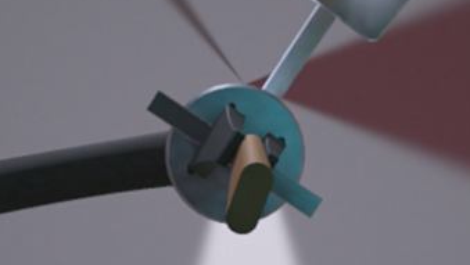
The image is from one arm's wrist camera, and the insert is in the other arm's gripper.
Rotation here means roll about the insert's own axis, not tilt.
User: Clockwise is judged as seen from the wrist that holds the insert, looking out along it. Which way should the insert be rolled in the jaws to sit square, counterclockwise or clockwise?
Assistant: counterclockwise
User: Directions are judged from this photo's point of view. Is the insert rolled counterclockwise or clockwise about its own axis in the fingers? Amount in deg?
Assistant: 14° counterclockwise
